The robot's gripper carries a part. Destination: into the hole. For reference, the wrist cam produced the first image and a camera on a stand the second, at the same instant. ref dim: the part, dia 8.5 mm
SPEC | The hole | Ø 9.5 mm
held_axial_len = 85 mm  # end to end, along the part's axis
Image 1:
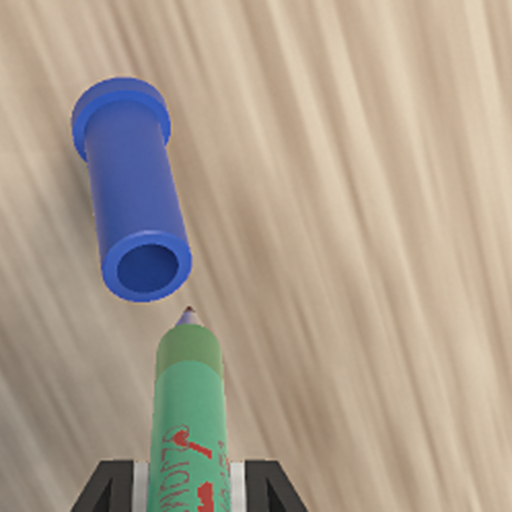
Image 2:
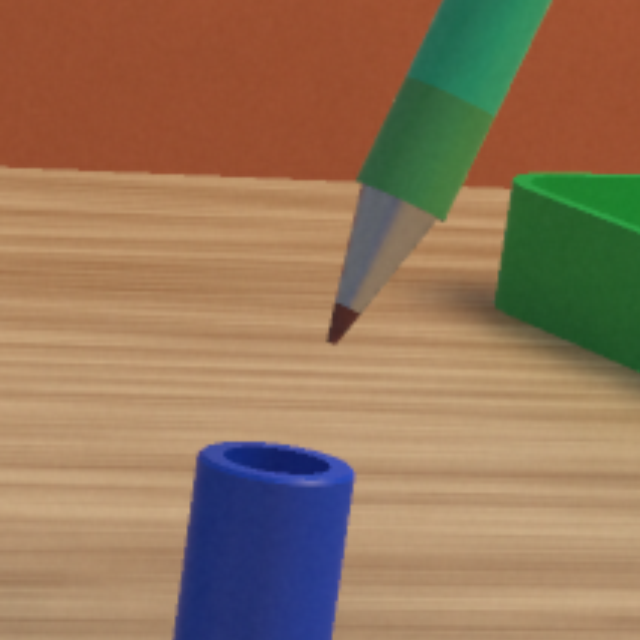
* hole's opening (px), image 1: (147, 268)
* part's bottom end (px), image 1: (189, 309)
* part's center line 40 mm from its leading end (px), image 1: (189, 475)
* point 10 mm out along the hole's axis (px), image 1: (156, 316)
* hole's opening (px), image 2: (276, 460)
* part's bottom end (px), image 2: (330, 343)
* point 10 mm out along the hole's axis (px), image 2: (291, 350)
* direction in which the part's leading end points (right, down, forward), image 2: [-0.42, 0.90, 0.11]
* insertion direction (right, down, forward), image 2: [-0.10, 0.95, 0.29]
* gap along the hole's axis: 12 mm
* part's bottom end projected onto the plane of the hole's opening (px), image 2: (312, 475)
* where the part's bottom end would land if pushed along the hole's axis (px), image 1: (176, 252)

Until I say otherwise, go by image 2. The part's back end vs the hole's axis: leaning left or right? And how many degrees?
right, 18 degrees

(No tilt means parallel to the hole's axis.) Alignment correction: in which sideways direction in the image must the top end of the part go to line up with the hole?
Left

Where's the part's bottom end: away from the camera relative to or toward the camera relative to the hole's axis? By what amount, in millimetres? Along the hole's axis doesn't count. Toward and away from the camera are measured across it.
toward, 4 mm

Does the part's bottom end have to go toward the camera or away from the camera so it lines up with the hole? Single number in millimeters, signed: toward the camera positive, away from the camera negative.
-4

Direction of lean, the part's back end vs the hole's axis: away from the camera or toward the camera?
away

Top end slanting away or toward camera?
away

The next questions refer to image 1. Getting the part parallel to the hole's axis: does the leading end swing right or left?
left

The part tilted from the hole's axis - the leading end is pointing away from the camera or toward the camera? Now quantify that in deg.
away, 21 degrees

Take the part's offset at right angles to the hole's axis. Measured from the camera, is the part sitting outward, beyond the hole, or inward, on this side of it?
Inward

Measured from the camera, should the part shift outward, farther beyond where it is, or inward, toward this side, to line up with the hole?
Outward
